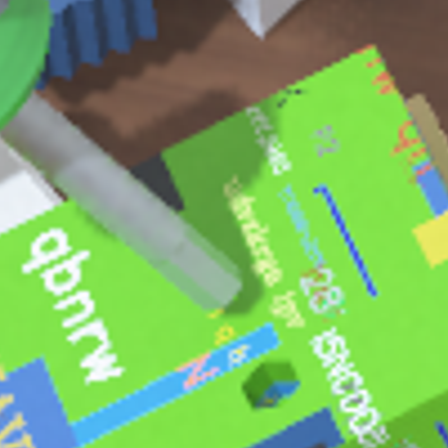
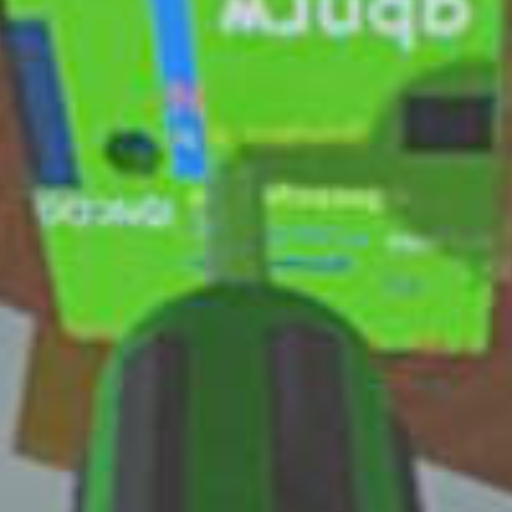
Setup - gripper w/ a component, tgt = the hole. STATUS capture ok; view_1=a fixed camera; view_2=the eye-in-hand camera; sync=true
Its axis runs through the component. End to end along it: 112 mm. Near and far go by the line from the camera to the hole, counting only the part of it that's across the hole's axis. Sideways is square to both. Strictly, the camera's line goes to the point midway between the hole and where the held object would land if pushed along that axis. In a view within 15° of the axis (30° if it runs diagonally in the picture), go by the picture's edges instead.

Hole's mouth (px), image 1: (270, 384)
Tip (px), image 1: (223, 290)
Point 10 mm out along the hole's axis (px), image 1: (237, 332)
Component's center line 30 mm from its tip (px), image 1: (37, 132)
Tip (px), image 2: (235, 182)
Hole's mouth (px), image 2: (133, 153)
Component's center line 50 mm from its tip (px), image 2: (244, 472)
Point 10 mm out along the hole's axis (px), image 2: (114, 223)
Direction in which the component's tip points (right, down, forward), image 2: [0.00, -0.66, 0.76]
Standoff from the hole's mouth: 4.0 mm
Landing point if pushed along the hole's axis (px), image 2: (241, 154)
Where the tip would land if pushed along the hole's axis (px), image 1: (236, 311)
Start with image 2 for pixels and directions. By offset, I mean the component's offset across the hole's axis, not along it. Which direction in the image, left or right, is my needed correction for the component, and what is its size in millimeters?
Left, 10.1 mm
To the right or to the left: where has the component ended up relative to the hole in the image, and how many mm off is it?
To the right, 10.1 mm
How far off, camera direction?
3.4 mm too close to the camera.
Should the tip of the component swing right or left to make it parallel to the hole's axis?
Right
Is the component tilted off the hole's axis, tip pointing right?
No
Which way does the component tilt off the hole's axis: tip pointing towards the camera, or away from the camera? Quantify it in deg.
Away, 17.4°
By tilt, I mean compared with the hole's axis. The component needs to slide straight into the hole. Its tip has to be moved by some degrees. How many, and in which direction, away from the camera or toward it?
17.4 degrees, toward the camera.
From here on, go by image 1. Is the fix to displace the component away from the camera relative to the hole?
No
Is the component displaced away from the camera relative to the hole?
Yes
